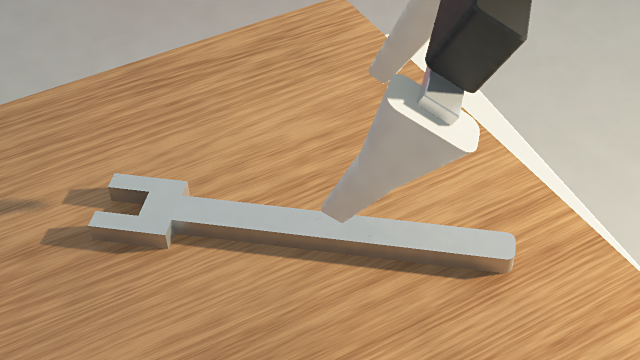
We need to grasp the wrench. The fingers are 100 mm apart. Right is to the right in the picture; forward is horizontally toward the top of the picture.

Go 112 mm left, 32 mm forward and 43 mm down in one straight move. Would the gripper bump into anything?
No.
